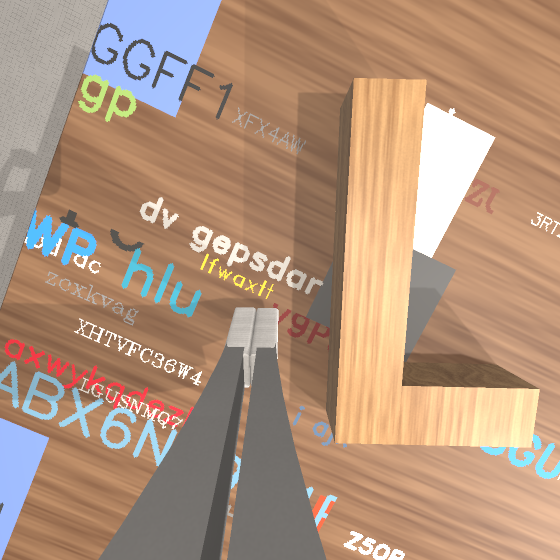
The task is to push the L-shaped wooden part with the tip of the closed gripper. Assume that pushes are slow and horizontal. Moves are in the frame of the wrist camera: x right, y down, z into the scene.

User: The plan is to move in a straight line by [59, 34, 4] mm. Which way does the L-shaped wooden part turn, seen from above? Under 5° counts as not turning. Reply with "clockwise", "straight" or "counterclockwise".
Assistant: counterclockwise

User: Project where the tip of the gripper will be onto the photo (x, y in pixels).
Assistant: [379, 391]

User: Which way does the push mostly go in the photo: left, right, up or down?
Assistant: right

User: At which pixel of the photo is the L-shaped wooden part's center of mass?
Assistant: [392, 310]

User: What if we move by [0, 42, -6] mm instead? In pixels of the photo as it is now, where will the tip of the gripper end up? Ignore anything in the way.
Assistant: [255, 419]

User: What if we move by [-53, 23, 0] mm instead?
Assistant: [143, 371]
